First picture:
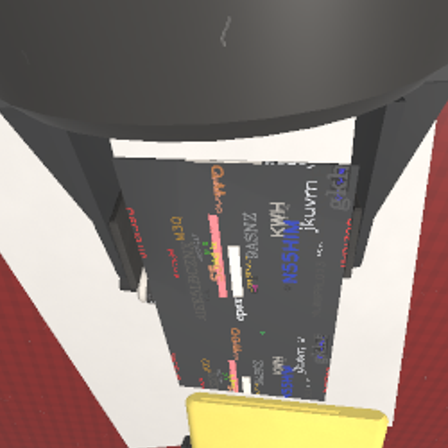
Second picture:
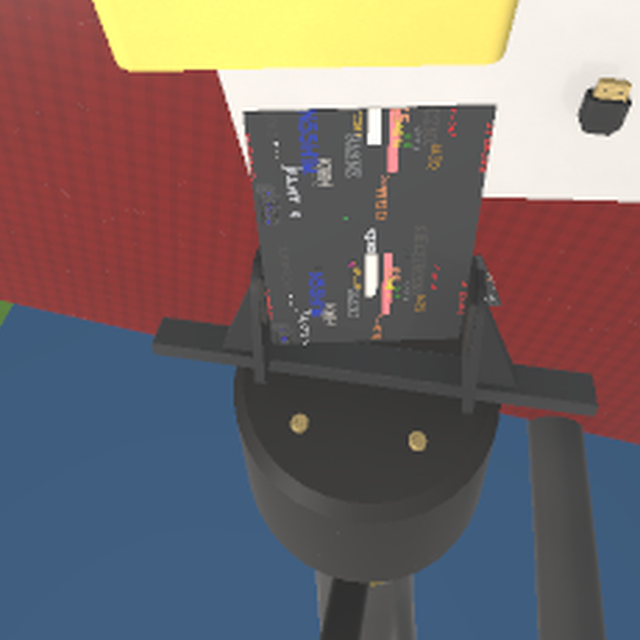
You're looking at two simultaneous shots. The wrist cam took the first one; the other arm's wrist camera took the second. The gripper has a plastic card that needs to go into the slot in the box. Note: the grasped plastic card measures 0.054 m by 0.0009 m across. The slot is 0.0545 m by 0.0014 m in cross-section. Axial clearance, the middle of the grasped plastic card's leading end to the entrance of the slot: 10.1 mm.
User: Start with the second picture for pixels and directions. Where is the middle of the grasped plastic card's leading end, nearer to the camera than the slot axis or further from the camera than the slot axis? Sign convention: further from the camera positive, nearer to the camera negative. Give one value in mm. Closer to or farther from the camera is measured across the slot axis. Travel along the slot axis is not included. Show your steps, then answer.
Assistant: The second picture: tip at (369, 108), slot at (338, 59)
The first picture: tip at (250, 392), slot at (269, 405)
Let g be the gap along the axis, d the offset away from the second picture's camera, and s the offset to the right in the second picture
s ≈ 6.6 mm
In the second picture it looks 10.4 mm out along the axis: 0.68 g - 0.73 d + 0.03 s = 10.4
In the first picture it looks 4.4 mm out along the axis: 0.72 g + 0.69 d + 0.05 s = 4.4
Solving: g = 10.1 mm, d = -4.6 mm
So: -4.6

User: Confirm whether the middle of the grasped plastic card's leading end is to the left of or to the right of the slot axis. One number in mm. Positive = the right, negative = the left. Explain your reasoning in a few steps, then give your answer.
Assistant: Tip at (369, 108), slot at (338, 59)
Gap along the axis ≈ 10.1 mm
Pushed straight in, it lands at (371, 76)
Its miss has a component of 32.5 px to the right
Scale that way ≈ 4.91 px/mm
Offset = 32.5 / 4.91 = 6.6 mm
So: 6.6

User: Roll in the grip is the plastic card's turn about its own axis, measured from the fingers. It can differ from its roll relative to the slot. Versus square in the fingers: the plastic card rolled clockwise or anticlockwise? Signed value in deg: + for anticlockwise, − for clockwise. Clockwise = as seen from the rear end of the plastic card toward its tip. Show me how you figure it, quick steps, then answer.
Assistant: Across its tip, its midline runs from (249, 111) to (489, 104)
Square in the fingers, that would run from (252, 98) to (492, 118)
So it's rolled about 10° clockwise
So: -10

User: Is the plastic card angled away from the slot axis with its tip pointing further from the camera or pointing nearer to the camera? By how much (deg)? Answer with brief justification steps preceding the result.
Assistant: Tip at (369, 108)
50 mm back along its center line: (367, 259)
If it were straight, that would be at (364, 224)
The difference has a component of 38.0 px nearer to the camera
At about 3.46 px/mm, that's 38.0 / 3.46 = 11.0 mm
Its rear end leans asin(11.0 / 50) = 13° that way, so its tip points further from the camera
So: further, 13°
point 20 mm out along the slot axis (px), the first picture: (269, 365)
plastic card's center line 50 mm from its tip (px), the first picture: (241, 289)
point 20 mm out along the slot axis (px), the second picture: (339, 118)
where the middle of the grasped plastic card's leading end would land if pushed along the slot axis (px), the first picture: (250, 412)
